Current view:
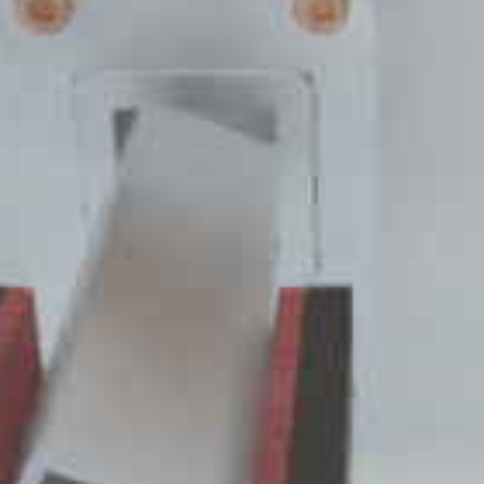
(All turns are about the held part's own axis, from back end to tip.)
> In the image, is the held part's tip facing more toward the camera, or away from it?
away
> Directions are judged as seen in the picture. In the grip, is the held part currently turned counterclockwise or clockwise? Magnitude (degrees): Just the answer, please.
24 degrees clockwise
